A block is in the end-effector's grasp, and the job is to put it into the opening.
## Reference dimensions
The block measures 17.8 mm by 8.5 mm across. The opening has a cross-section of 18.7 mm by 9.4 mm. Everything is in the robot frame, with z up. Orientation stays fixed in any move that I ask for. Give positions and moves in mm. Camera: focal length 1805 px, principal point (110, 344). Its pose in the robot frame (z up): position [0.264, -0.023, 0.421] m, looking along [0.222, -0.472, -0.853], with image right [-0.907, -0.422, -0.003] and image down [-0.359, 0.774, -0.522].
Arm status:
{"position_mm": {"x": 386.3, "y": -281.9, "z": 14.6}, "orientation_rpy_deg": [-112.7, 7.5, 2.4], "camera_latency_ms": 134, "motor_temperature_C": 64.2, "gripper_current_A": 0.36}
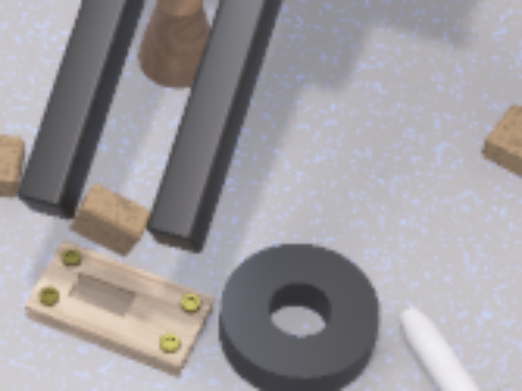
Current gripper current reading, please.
0.36 A
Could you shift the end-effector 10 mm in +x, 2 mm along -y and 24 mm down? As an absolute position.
{"x": 396.3, "y": -283.9, "z": -9.4}
